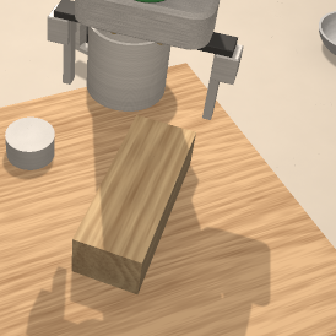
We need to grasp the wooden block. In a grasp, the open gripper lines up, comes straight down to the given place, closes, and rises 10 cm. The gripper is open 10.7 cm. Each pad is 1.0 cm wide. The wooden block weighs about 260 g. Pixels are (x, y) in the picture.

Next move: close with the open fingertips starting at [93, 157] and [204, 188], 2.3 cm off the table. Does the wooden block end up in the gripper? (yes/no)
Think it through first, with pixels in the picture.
Way in: clear.
The fingers overlap it by 2.2 cm from their tips.
Width at the pads: 5.9 cm
Once gripped, the pads press on it head-on.
Weight: about 260 g
Center of mass: [137, 198], 3.3 cm horizontally from the middle of where it's gripped
The pads can hold that.
Answer: yes
